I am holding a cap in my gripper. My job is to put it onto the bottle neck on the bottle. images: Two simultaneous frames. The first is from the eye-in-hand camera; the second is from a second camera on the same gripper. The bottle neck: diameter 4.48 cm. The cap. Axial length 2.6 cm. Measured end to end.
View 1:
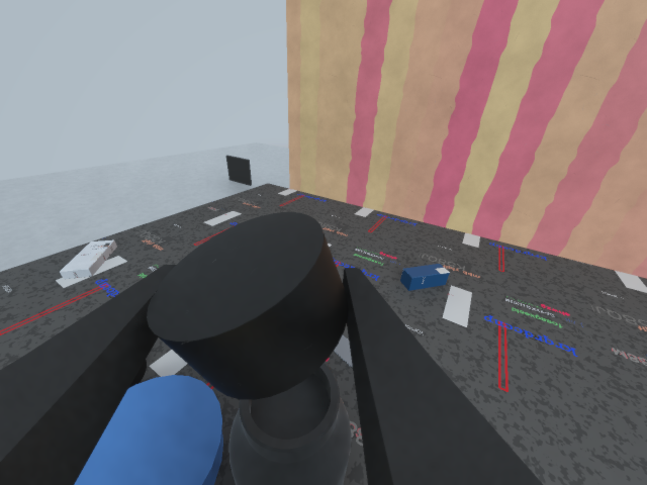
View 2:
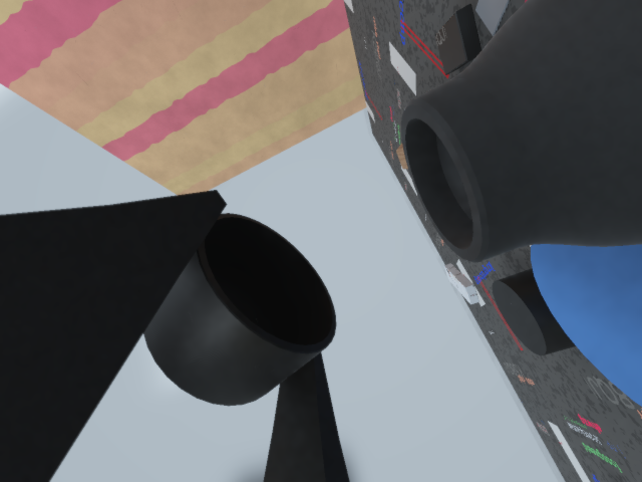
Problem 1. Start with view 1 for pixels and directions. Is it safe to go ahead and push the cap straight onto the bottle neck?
Not yet. Swing the cap's tail end 21° right, pivoting on its leading end. Move the cap 4.3 mm right and 3.4 mm away from the camera. Then guide it straight on.
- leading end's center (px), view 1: (275, 319)
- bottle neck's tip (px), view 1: (290, 392)
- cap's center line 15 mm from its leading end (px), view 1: (255, 288)
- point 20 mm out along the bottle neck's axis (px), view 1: (289, 364)
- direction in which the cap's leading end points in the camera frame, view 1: [0.31, 0.78, 0.54]
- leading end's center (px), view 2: (277, 273)
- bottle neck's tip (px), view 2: (434, 186)
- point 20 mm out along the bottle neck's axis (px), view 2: (364, 216)
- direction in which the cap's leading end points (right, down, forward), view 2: [0.69, -0.66, -0.30]
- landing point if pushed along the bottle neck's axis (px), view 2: (443, 203)
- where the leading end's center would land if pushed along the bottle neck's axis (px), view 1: (281, 401)
